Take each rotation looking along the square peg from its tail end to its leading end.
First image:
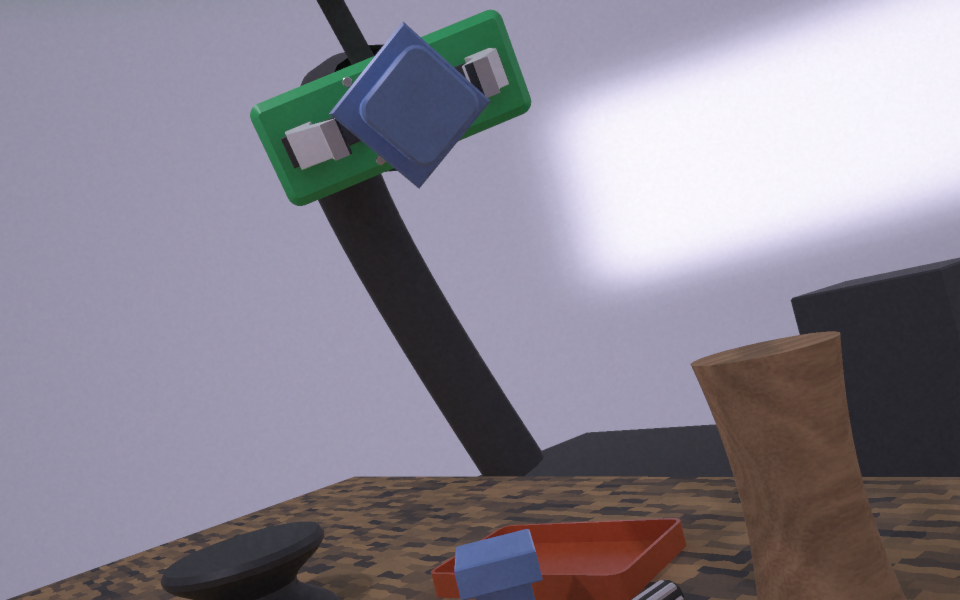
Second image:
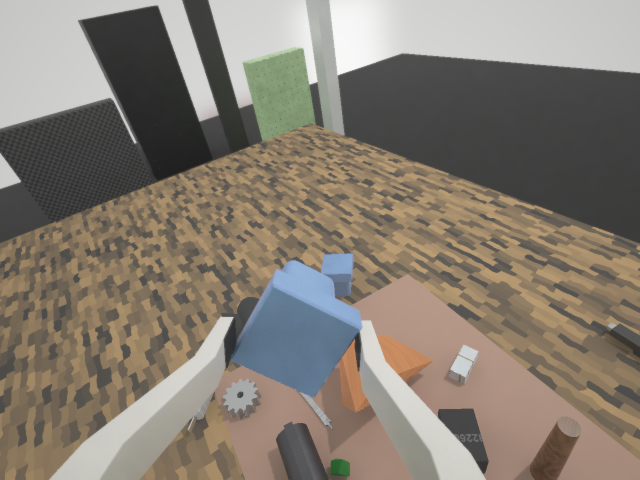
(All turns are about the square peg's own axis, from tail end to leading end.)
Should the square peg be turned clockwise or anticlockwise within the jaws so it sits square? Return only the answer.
Anticlockwise
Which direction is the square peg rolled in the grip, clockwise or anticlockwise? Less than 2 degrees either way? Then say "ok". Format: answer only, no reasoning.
Clockwise
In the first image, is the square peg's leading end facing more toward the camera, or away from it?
Toward
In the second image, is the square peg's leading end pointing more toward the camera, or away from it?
Away
